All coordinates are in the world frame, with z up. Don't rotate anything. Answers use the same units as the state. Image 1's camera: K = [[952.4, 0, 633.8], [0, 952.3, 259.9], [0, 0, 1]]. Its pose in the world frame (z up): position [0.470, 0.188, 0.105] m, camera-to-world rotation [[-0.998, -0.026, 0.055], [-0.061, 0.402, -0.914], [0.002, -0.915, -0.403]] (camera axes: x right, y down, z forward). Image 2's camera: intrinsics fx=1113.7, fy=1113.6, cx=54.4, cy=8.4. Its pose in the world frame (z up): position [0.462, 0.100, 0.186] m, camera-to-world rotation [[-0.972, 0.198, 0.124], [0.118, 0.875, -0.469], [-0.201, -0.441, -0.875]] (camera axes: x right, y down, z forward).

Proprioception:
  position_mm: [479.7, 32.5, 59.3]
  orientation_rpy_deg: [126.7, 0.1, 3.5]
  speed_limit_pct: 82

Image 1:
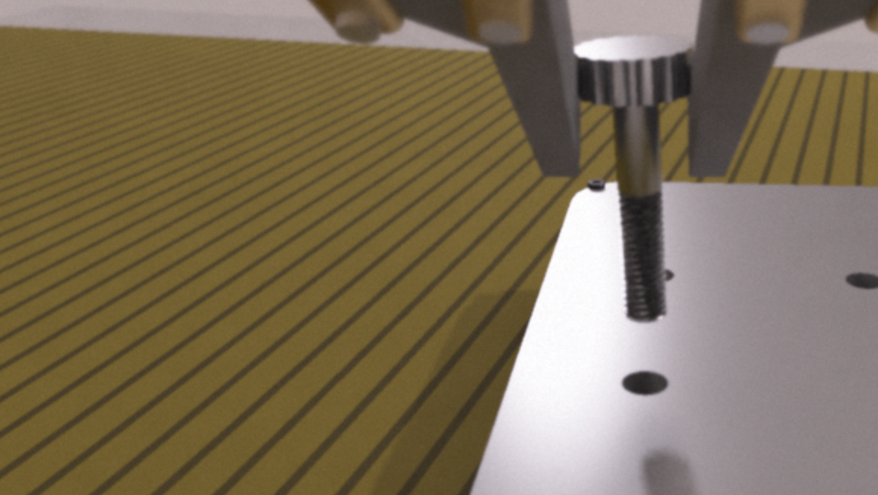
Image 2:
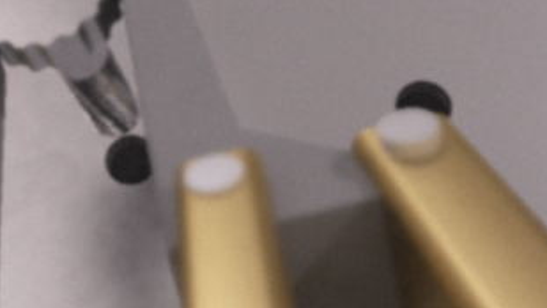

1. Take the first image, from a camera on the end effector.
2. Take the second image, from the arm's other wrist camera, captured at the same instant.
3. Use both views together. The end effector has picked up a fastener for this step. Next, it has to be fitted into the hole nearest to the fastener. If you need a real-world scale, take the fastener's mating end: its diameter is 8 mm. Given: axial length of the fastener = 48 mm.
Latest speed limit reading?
82%

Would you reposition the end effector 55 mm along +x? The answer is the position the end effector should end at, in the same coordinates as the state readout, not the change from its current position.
[534.7, 32.5, 59.3]
